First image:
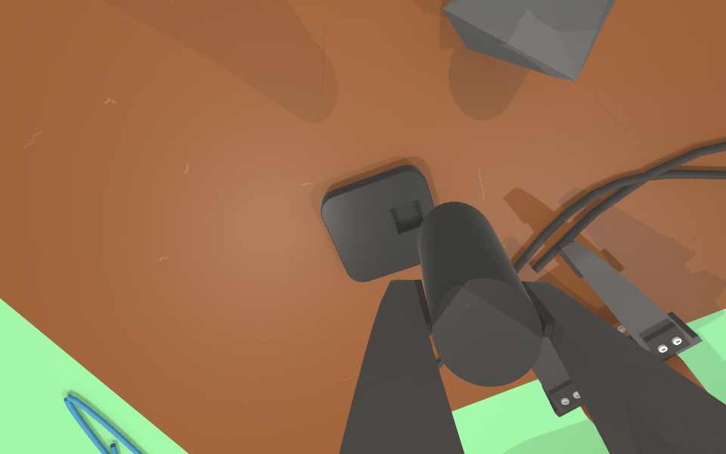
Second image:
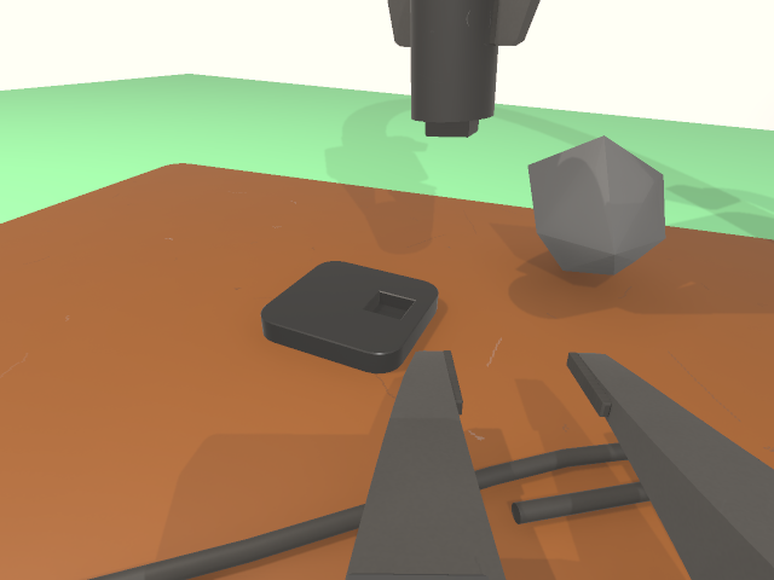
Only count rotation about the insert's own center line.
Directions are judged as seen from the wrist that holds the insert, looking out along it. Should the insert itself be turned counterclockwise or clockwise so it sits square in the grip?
Clockwise
